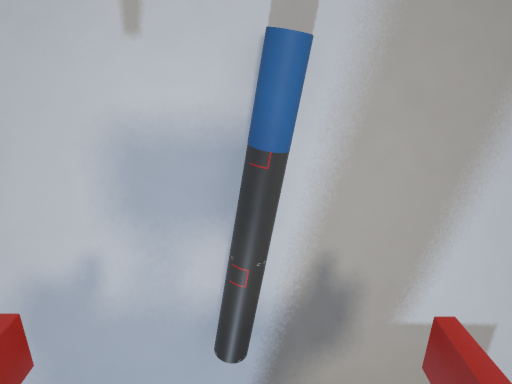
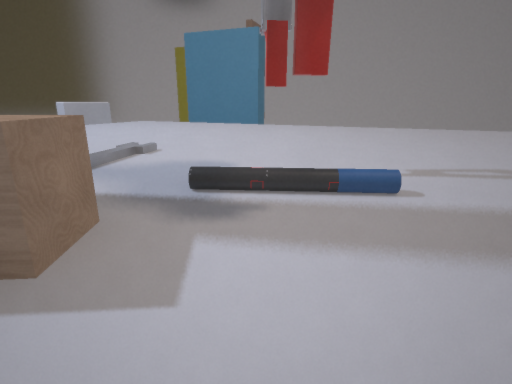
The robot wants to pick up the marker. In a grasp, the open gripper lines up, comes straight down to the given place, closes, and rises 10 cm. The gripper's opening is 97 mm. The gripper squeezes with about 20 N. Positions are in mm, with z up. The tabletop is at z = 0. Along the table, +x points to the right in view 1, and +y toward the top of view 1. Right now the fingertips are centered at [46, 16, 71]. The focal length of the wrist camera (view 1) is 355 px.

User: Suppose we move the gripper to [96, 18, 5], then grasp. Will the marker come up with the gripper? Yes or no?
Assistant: No

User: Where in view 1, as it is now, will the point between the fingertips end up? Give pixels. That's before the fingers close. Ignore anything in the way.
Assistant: [360, 217]
